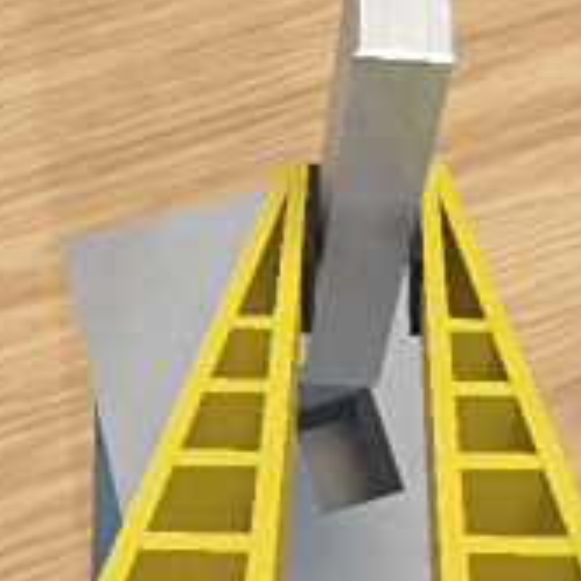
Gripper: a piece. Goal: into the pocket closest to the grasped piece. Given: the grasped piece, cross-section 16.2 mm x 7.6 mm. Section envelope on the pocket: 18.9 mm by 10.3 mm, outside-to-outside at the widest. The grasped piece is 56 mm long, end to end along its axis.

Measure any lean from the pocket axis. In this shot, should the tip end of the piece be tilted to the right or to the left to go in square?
It should be tilted to the right.
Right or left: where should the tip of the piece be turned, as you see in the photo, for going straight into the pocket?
right
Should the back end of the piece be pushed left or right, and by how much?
Left, 5°
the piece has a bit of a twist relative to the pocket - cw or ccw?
cw
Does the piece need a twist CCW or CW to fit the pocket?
It needs an 18° twist CCW.
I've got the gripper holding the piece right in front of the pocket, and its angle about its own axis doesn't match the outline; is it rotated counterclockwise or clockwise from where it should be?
It's rotated 18° clockwise from where it should be.
